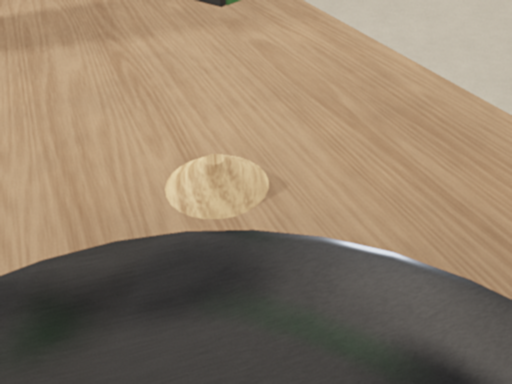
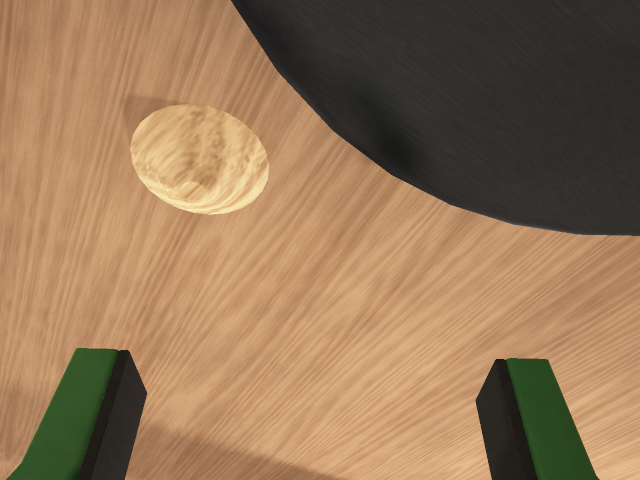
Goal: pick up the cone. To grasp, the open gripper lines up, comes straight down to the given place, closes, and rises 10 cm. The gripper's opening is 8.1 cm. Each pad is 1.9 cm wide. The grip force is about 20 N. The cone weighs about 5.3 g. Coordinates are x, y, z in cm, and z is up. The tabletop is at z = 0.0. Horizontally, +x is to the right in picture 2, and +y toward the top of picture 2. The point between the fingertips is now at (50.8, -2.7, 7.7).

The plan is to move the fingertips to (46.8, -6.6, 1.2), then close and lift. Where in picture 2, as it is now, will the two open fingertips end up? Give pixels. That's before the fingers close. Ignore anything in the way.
(101, 271) and (318, 277)

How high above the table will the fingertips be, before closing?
1.2 cm

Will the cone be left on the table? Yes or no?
Yes

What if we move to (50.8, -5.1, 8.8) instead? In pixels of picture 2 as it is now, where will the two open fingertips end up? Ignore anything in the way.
(151, 463) and (472, 470)

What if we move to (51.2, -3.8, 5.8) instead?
(181, 334) and (475, 341)

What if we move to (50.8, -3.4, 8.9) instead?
(133, 437) and (488, 444)

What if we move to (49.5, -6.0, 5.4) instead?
(139, 360) and (400, 366)
